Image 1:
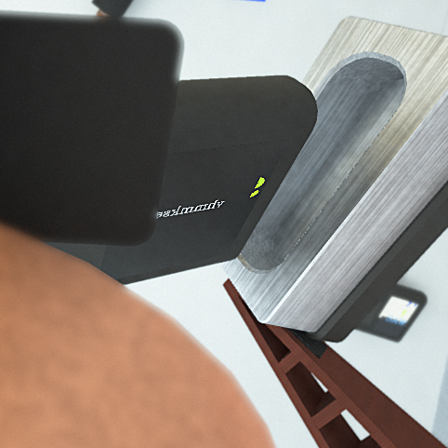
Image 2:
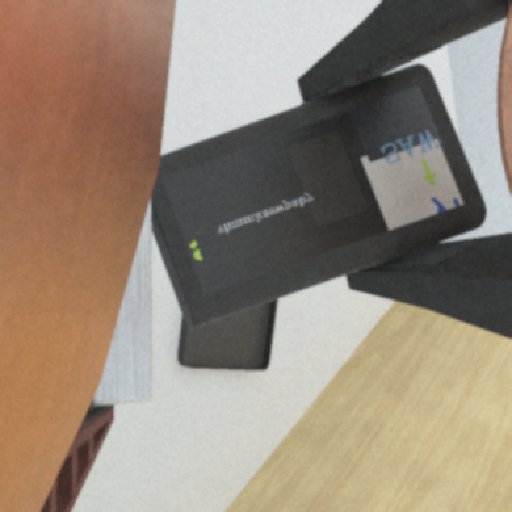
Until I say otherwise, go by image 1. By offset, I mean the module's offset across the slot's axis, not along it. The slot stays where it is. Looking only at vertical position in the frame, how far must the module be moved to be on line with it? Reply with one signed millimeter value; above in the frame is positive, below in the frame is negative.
+5.6 mm
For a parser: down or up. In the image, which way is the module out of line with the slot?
down
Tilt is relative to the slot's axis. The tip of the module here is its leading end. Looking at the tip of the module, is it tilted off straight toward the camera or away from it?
Away
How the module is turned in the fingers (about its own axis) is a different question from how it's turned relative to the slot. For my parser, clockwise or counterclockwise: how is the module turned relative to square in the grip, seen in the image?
clockwise
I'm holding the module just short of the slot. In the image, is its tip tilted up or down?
Up
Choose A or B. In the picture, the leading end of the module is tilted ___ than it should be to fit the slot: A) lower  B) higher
B
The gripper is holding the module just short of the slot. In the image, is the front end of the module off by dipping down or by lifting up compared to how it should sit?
up
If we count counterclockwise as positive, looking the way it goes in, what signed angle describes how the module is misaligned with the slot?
-10°
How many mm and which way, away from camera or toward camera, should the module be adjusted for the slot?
3.4 mm toward the camera.
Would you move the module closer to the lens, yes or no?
Yes
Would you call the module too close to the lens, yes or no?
No
